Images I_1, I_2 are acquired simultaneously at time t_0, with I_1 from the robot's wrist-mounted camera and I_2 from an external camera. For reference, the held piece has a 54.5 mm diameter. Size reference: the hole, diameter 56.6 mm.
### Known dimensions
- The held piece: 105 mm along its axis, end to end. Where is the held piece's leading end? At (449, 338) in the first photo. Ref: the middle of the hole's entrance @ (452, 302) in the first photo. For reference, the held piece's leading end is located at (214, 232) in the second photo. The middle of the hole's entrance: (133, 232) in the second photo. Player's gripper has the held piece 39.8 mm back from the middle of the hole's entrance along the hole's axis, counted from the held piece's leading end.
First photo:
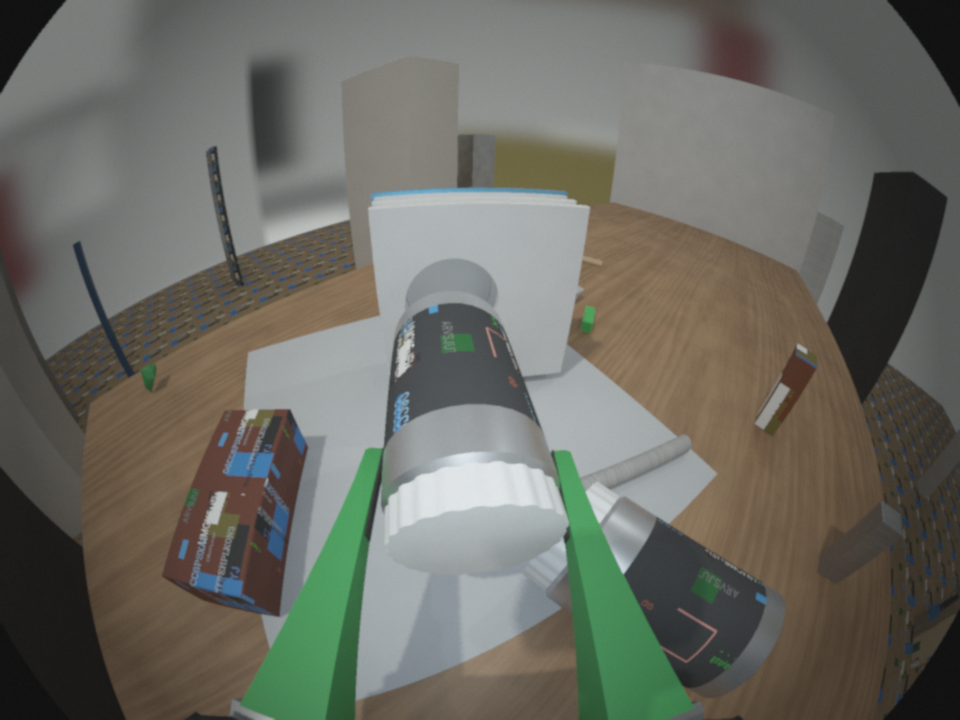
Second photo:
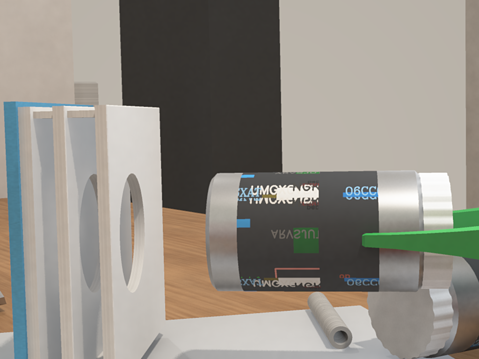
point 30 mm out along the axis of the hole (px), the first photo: (459, 328)
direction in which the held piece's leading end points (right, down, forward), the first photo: [-0.13, -0.59, 0.79]
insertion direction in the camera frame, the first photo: [-0.18, -0.59, 0.79]
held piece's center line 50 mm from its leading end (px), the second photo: (323, 231)
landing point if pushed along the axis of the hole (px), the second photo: (130, 233)
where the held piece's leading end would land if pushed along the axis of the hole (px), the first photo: (441, 302)

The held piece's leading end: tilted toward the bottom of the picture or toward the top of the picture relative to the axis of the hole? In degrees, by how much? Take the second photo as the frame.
0°

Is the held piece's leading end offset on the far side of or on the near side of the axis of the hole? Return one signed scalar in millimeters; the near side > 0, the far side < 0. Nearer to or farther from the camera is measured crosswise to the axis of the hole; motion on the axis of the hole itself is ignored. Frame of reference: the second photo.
6.5

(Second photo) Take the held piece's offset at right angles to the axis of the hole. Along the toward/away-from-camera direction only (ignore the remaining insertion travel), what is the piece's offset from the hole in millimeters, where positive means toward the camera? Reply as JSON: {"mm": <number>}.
{"mm": 6.5}

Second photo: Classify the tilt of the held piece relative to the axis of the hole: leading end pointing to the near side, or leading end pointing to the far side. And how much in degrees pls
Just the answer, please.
far side, 3°

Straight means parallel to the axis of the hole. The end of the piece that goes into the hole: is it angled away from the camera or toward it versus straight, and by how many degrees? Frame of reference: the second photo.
Away from the camera, 3°

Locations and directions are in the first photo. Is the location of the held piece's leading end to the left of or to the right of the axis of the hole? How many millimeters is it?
left, 6.2 mm

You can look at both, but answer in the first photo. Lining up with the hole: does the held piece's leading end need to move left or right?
right
